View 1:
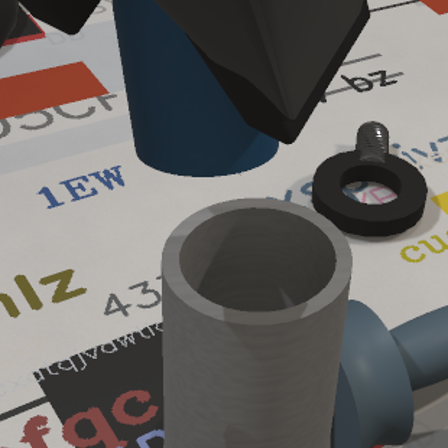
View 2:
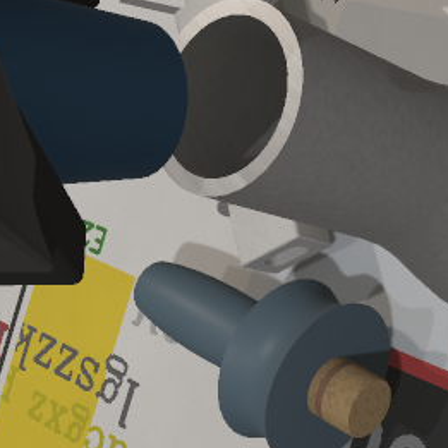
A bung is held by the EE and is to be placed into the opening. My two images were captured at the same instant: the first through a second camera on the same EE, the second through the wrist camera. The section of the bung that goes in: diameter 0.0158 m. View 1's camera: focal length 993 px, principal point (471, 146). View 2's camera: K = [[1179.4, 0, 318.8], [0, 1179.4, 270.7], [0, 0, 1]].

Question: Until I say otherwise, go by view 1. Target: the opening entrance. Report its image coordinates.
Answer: (259, 256)

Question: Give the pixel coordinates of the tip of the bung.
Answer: (208, 146)

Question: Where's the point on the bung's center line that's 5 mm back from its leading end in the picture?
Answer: (206, 99)

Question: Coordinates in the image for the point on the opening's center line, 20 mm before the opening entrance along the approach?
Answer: (268, 103)

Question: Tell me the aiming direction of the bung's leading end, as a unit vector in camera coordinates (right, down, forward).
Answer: [-0.08, 0.91, 0.42]

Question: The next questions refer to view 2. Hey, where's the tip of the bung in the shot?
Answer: (137, 100)

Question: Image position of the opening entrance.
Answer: (222, 96)

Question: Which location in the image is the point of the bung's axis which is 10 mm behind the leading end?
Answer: (38, 92)

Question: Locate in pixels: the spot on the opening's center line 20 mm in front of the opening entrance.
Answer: (65, 38)

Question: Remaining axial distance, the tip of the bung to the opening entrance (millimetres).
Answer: 14 mm

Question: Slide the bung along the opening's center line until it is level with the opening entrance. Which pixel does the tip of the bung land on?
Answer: (245, 136)

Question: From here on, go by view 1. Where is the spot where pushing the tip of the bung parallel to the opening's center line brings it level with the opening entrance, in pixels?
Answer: (206, 253)

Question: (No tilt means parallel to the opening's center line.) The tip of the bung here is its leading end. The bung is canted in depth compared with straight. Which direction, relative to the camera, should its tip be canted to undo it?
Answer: Away from the camera

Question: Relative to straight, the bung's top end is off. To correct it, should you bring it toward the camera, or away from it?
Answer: toward

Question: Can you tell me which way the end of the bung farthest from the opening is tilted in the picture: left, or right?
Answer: Left

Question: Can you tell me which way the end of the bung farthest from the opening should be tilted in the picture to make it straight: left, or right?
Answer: Right

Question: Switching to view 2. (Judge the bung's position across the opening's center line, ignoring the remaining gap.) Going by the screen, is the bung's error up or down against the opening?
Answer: The error is down on the screen.

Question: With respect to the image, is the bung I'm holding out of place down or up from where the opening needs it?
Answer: down
